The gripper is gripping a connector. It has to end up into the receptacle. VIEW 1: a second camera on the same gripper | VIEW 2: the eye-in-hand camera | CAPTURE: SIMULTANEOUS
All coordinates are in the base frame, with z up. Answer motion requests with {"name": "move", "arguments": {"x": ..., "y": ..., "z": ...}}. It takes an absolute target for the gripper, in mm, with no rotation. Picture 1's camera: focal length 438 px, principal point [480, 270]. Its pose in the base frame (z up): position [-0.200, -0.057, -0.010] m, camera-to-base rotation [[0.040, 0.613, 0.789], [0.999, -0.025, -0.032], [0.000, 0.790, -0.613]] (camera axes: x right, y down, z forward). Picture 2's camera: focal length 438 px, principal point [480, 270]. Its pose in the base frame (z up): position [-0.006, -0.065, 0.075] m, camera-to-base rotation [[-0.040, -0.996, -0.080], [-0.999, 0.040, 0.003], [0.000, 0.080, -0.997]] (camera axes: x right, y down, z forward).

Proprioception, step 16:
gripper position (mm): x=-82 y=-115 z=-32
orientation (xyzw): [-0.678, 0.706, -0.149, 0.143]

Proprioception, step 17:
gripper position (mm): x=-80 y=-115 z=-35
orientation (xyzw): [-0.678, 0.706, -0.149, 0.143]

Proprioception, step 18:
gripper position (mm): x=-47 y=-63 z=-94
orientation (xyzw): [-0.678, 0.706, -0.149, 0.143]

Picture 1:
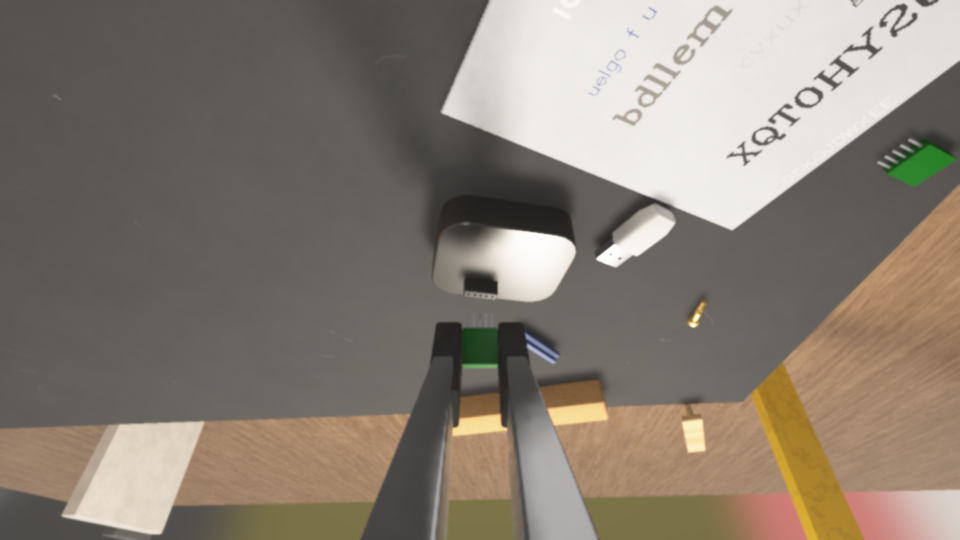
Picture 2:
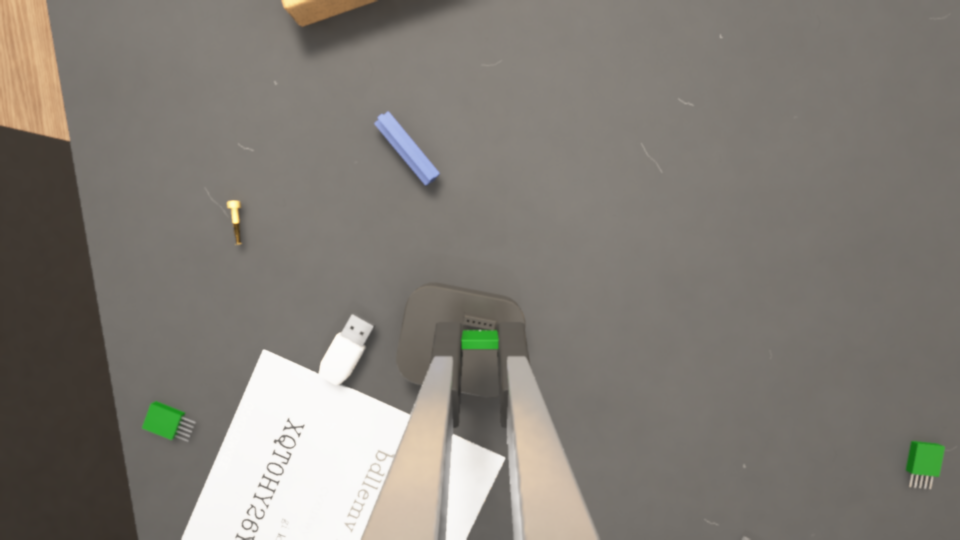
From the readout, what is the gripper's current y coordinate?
-63

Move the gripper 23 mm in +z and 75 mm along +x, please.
{"name": "move", "arguments": {"x": 28, "y": -63, "z": -71}}

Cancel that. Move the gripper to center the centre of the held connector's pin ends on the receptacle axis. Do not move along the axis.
{"name": "move", "arguments": {"x": -46, "y": -63, "z": -94}}
